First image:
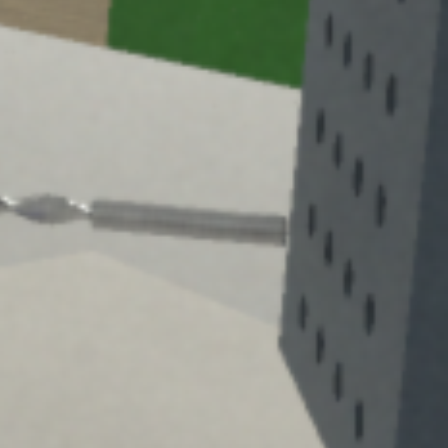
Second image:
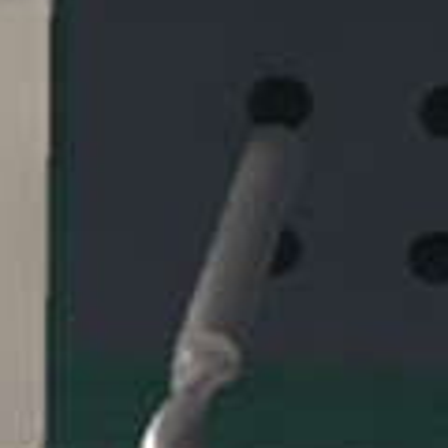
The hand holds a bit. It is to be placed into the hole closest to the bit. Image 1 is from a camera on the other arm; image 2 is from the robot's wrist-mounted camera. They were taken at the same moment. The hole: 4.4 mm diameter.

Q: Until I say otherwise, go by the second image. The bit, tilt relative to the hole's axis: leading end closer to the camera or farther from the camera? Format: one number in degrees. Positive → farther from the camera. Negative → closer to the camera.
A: 0
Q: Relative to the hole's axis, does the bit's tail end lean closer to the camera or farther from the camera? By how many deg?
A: 0°
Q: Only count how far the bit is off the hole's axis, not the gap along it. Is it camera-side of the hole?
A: No.
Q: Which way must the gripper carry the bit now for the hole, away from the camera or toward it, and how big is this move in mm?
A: Toward the camera, 1.6 mm.
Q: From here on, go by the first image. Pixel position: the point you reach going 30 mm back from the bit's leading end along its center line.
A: (38, 208)
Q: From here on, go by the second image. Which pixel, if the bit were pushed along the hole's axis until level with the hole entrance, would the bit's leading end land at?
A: (277, 125)
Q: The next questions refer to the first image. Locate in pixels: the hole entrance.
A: (311, 220)
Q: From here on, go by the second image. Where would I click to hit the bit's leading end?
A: (277, 147)
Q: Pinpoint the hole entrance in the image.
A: (279, 104)
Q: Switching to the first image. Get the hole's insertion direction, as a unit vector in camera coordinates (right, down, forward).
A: [1.00, 0.06, 0.04]
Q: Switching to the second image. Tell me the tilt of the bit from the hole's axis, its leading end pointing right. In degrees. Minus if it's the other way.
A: 10
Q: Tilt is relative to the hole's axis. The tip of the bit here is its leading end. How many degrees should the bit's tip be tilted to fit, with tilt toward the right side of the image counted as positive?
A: -10°
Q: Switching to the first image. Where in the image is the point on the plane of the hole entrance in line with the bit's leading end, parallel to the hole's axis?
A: (310, 233)
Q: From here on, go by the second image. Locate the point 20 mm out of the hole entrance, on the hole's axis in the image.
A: (281, 276)
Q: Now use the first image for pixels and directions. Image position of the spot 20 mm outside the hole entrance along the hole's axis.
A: (144, 210)
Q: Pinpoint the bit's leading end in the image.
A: (286, 231)
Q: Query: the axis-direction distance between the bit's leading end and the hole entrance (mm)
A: 2.8 mm
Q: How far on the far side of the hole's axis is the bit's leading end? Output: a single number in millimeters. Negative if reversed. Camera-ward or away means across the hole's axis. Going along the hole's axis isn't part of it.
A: 0.5
